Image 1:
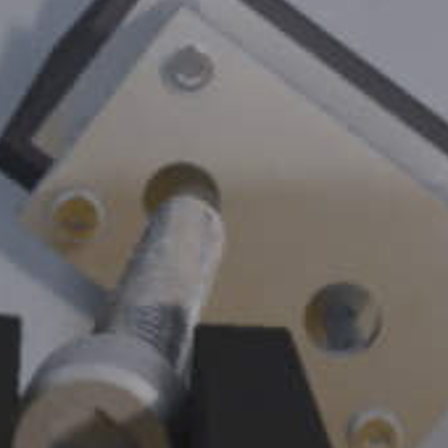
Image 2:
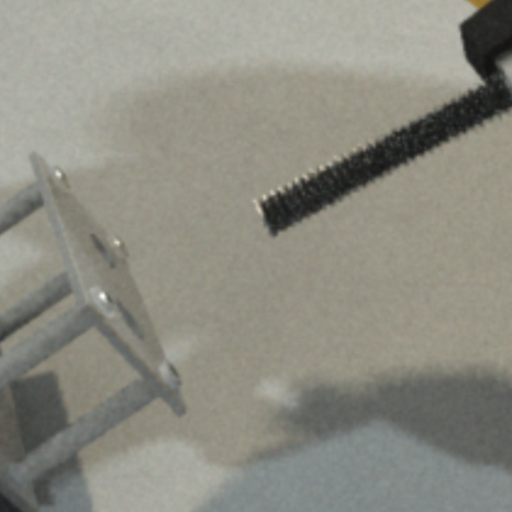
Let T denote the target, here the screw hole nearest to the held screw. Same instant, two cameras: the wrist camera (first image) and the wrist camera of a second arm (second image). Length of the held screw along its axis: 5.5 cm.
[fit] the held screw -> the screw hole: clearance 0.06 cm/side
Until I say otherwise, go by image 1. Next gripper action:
Swing the held screw's back end 8° right and 4° to the far side, pivoting on its tip. Shift the held screw 7 mm to the far side. Then guide it straight in.

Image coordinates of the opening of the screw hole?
(181, 200)

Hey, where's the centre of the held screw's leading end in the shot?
(186, 235)

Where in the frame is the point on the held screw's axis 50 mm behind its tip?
(104, 429)

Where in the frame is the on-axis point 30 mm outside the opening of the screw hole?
(188, 294)

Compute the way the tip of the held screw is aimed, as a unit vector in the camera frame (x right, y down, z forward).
[0.13, -0.02, 0.99]

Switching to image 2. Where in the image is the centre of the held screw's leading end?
(263, 219)

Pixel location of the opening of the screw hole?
(130, 320)

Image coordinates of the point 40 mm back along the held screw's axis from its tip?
(466, 112)

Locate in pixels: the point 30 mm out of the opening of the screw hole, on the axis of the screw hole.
(263, 229)

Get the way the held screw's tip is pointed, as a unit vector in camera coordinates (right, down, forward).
[-0.87, 0.46, 0.19]

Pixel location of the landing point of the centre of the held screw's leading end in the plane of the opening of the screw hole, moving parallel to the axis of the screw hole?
(120, 317)

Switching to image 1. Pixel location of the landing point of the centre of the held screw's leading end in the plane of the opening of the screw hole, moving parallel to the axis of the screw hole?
(179, 146)

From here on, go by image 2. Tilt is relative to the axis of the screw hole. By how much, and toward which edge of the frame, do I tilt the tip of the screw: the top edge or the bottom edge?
7° toward the bottom edge

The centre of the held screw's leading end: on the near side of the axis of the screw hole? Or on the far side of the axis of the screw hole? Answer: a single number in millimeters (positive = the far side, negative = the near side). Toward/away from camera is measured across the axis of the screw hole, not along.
-6

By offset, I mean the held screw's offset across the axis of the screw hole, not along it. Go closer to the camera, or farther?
Farther.
